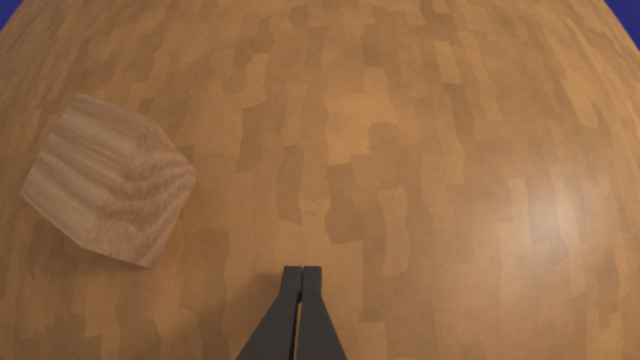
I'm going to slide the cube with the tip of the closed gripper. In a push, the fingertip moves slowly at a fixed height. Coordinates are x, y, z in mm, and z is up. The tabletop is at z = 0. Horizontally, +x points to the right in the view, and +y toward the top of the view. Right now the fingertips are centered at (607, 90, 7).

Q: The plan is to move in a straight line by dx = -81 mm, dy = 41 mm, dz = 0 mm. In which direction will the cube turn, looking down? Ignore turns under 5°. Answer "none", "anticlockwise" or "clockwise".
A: anticlockwise

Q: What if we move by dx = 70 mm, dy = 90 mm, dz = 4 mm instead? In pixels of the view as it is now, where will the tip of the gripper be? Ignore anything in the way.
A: (426, 108)

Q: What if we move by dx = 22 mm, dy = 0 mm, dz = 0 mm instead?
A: (349, 272)
